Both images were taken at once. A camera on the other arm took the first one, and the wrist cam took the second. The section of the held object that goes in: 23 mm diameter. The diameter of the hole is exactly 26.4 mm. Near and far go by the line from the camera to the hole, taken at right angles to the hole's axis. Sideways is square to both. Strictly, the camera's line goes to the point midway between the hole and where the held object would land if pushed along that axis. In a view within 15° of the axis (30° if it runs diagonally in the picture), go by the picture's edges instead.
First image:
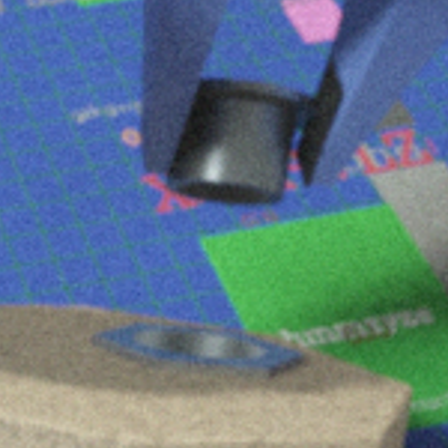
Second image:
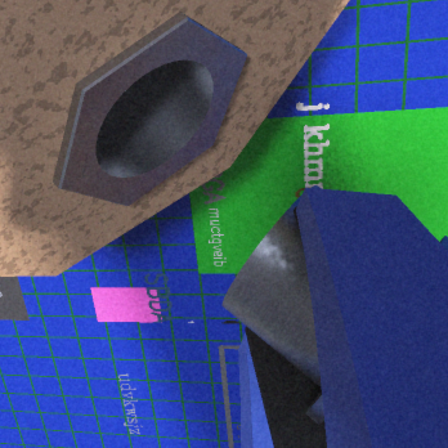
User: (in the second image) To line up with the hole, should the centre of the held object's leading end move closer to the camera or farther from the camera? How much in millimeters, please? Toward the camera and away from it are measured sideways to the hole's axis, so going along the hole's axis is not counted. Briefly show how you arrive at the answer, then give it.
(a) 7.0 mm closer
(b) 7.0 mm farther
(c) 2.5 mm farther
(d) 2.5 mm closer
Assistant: The second image: leading end at [270, 246], hole at [155, 121]
The first image: leading end at [223, 193], hole at [198, 343]
Let g be the gap along the axis, d the offset away from the second image's camera, and s the offset downward in the second image
s ≈ 2.2 mm
In the second image it looks 24.8 mm out along the axis: 0.84 g + 0.54 d - 0.01 s = 24.8
In the first image it looks 0.5 mm across the axis (right is positive): 0.54 d + 0.84 s = 0.5
Solving: g = 31.2 mm, d = -2.5 mm
Final answer: c

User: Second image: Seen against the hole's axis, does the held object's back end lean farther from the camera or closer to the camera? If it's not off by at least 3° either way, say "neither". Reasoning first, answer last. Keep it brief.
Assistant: If it were straight, the held object would be seen about 69° from end-on
It's seen about 83° from end-on
Its back end leans 83 - 69 = 14° farther from the camera, so its leading end points closer to the camera
Final answer: farther

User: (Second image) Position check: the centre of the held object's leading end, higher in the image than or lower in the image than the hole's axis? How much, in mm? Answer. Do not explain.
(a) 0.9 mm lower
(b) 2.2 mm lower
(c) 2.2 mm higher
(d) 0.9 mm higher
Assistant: b
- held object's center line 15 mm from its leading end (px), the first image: [236, 118]
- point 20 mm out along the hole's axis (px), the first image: [212, 247]
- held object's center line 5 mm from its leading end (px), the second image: [300, 269]
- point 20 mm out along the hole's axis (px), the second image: [233, 193]
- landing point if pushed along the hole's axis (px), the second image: [142, 124]
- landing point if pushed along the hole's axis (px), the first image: [200, 347]
